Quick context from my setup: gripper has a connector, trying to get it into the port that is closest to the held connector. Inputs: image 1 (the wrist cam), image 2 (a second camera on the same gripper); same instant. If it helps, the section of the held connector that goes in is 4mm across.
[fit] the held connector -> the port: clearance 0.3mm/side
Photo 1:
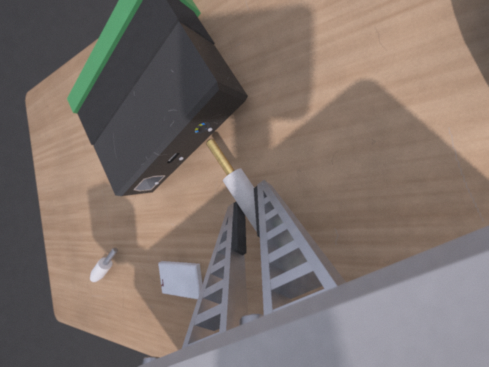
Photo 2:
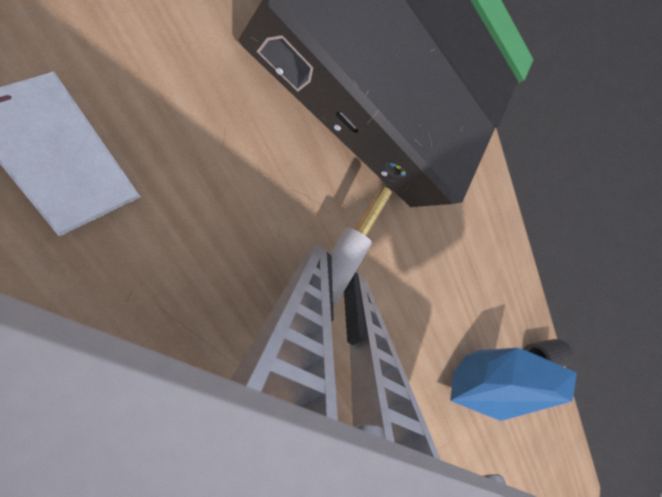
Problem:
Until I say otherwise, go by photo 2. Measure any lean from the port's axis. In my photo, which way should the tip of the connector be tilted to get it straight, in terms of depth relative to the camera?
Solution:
Away from the camera

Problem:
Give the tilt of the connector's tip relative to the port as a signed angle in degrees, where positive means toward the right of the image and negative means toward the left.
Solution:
+4°

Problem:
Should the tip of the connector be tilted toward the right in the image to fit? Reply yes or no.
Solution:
no
